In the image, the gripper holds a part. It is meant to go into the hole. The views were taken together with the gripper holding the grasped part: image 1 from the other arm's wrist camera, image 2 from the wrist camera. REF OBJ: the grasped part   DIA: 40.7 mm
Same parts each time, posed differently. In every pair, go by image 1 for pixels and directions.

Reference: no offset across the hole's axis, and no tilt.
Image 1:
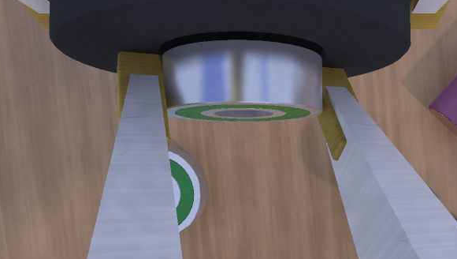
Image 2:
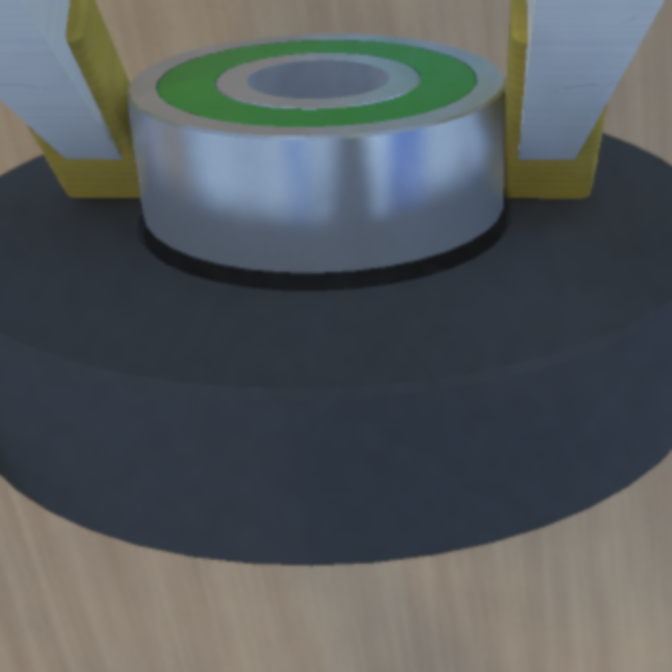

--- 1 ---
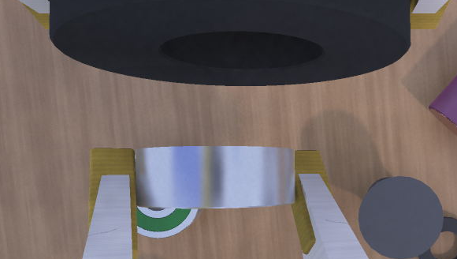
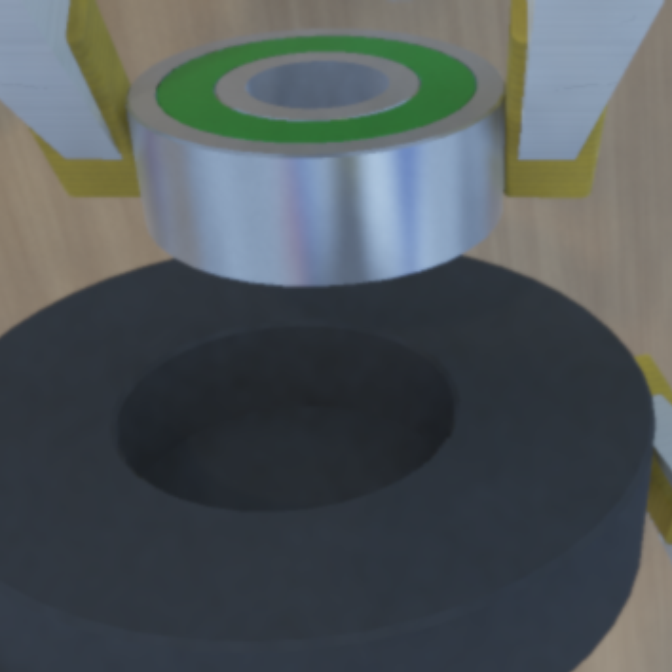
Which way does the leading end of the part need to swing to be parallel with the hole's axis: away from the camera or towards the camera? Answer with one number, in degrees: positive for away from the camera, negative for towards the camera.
0

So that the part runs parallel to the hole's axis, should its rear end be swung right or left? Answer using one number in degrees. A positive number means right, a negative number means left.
0

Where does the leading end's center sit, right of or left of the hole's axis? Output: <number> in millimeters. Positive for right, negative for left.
-7

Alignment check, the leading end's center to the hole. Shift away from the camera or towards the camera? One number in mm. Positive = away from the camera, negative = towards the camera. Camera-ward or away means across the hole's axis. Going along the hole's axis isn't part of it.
-3

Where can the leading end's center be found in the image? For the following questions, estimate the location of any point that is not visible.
(216, 150)

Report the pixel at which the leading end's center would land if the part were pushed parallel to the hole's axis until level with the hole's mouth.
(216, 56)

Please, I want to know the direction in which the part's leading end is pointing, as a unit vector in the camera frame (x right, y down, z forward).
[-0.01, -1.00, 0.05]

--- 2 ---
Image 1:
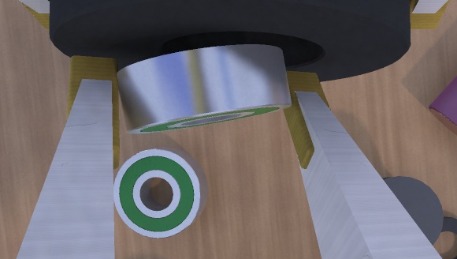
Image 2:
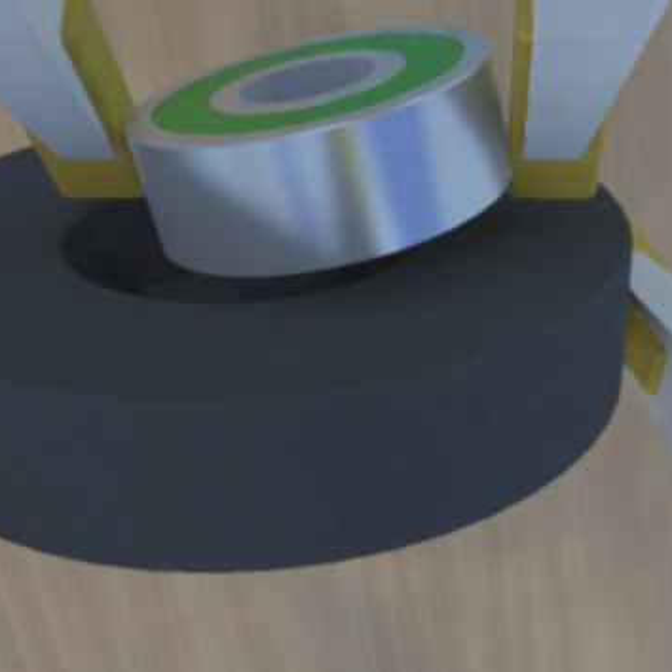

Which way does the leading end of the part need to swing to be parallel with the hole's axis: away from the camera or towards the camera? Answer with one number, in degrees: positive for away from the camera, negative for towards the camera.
3

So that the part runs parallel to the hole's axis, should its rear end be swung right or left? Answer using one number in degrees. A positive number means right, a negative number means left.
-10

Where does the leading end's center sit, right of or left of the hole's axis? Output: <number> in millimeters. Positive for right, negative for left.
-10

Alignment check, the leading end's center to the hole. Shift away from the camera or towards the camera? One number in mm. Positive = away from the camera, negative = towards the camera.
4

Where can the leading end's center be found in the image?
(201, 65)

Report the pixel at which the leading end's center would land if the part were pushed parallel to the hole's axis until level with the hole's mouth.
(201, 49)

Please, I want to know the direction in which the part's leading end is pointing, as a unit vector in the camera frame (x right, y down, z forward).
[-0.17, -0.98, -0.02]

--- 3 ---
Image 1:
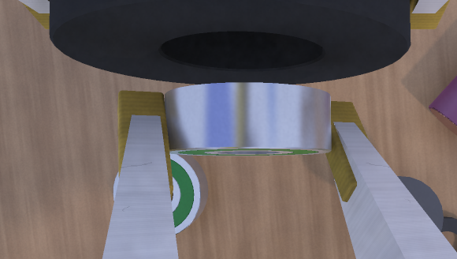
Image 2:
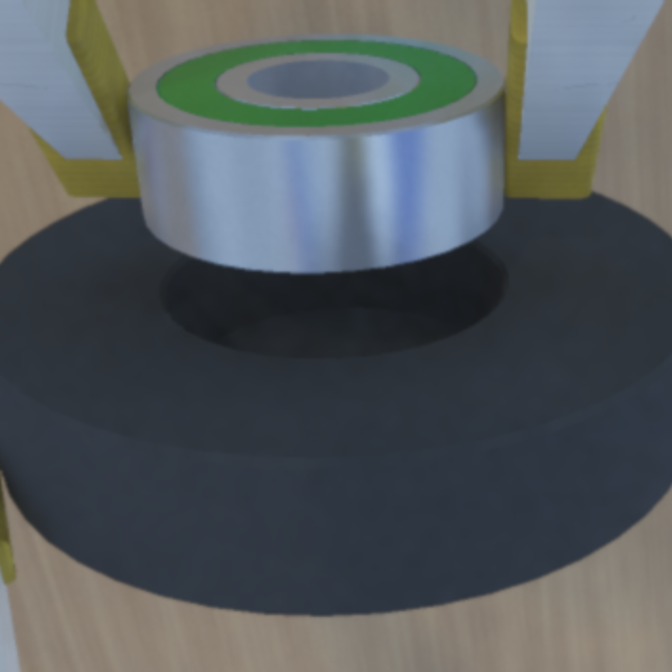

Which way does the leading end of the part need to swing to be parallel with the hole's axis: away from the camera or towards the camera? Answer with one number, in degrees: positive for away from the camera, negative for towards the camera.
0

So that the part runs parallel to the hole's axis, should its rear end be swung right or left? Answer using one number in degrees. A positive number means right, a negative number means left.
0

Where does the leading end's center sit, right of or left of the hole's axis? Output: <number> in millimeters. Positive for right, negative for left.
1

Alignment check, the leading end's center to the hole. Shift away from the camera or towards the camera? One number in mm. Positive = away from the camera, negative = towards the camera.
5

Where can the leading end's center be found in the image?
(248, 97)

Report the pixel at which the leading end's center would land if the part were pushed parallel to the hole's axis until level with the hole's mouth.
(248, 50)

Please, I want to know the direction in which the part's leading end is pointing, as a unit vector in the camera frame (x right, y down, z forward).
[-0.01, -1.00, 0.05]

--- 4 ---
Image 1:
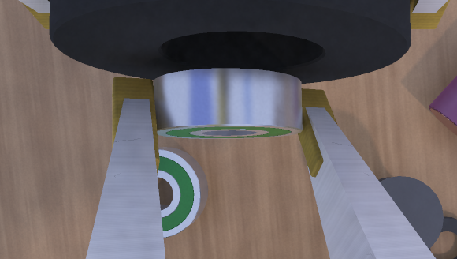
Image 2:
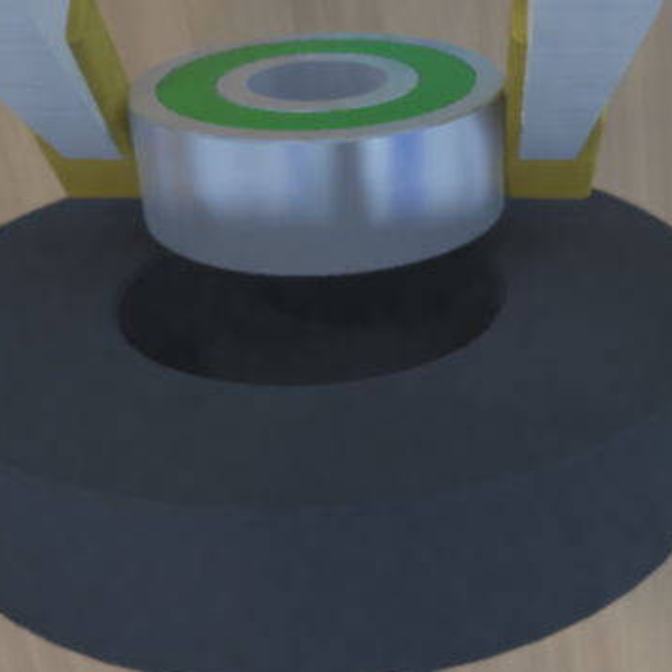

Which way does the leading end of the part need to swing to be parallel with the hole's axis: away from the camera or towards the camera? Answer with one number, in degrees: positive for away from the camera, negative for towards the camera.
0

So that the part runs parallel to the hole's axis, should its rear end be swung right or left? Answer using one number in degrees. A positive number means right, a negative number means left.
-1

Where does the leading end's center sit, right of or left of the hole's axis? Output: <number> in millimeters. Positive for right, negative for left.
-4

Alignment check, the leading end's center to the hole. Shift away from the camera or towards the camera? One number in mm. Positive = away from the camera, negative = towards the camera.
-11

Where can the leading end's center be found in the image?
(228, 84)

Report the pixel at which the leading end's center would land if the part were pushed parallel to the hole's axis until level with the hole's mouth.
(228, 64)

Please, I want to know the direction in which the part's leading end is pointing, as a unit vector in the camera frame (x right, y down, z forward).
[-0.02, -1.00, 0.06]

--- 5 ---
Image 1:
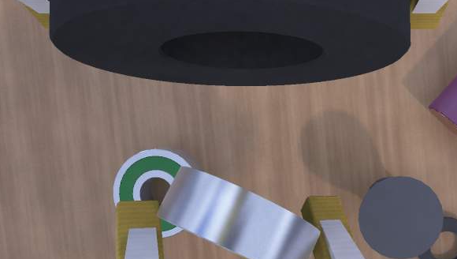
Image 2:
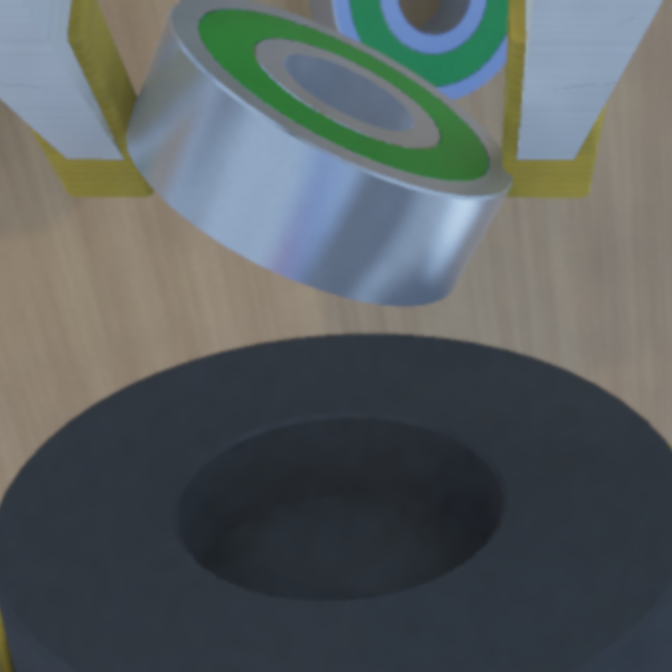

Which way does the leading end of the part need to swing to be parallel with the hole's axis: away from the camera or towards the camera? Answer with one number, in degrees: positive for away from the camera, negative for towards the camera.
-9

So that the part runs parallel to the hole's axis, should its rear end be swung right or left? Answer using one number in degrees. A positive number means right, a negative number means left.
26

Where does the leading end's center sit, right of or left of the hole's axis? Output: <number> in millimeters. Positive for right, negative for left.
2

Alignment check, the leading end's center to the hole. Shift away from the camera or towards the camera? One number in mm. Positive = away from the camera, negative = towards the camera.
-5

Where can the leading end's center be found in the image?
(250, 201)

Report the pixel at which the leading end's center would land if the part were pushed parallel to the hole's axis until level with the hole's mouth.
(249, 59)

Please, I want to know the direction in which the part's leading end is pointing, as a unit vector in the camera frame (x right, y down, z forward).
[0.41, -0.88, 0.22]
